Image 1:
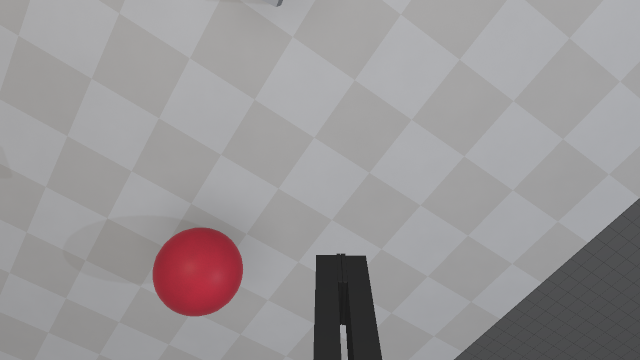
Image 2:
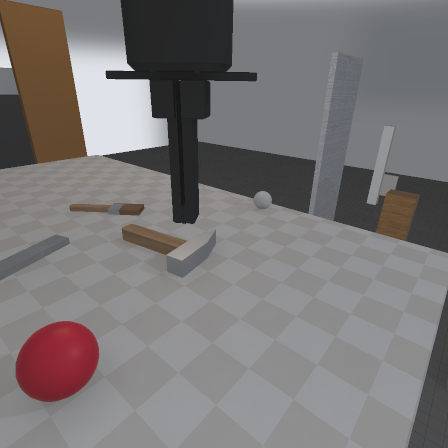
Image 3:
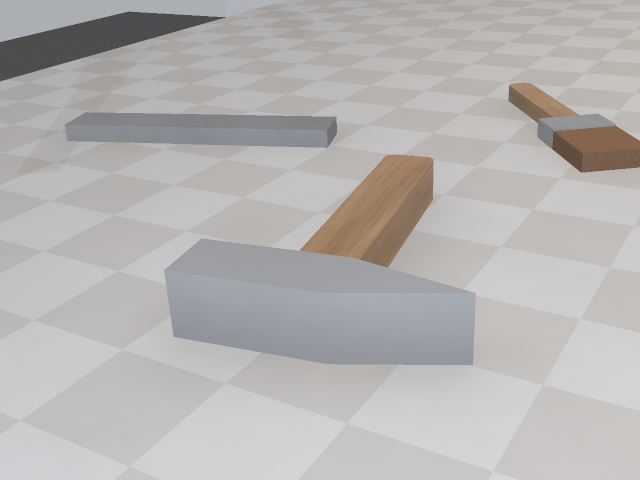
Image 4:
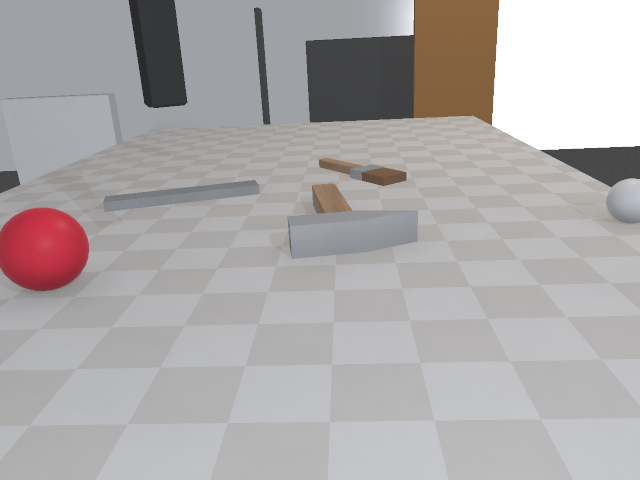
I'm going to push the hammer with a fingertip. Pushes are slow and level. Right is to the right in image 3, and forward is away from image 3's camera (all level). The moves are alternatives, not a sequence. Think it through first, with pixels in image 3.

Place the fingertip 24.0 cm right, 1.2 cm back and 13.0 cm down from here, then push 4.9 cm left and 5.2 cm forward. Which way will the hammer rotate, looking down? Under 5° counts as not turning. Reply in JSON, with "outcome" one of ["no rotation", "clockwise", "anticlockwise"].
Center of mass: [301, 295]
Path: [550, 366] to [393, 298]
Looking along the push, its line passes 2.4 cm right of the center of mass.
Pushing on the right turns it counterclockwise.
Answer: {"outcome": "anticlockwise"}

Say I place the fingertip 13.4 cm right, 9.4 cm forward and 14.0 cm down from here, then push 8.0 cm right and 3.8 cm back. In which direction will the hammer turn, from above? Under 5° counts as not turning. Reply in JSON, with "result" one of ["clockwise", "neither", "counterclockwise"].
Center of mass: [301, 295]
Path: [261, 264] to [446, 297]
Looking along the push, its line passes 3.7 cm left of the center of mass.
Pushing on the left turns it clockwise.
Answer: {"result": "clockwise"}

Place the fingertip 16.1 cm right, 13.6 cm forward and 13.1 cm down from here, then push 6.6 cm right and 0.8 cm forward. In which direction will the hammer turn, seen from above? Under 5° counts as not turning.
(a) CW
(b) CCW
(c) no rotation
Center of mass: [301, 295]
Path: [318, 209] to [445, 198]
Looking along the push, its line passes 9.1 cm left of the center of mass.
Pushing on the left turns it clockwise.
Answer: a
